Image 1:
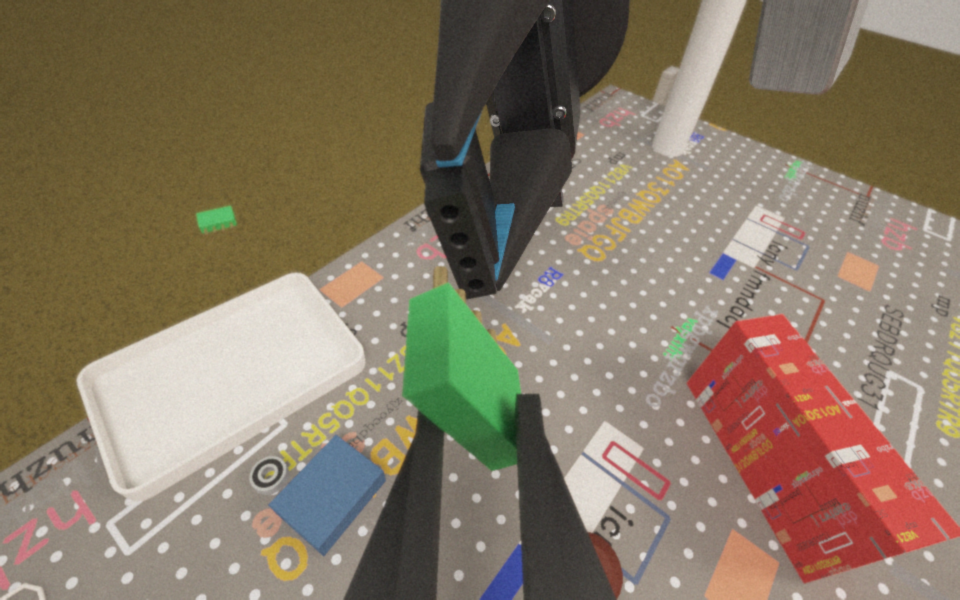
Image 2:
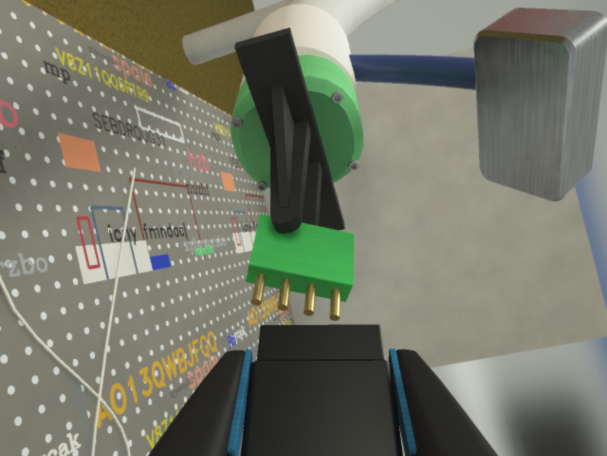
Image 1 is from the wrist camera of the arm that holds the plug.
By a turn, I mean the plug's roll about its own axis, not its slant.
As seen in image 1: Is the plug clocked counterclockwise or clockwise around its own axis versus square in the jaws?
Counterclockwise
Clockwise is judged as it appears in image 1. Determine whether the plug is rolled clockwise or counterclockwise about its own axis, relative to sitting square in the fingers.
Counterclockwise
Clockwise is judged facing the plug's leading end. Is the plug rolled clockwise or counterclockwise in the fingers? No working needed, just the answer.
Clockwise
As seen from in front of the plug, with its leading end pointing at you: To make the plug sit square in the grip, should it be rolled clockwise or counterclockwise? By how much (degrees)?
28° counterclockwise
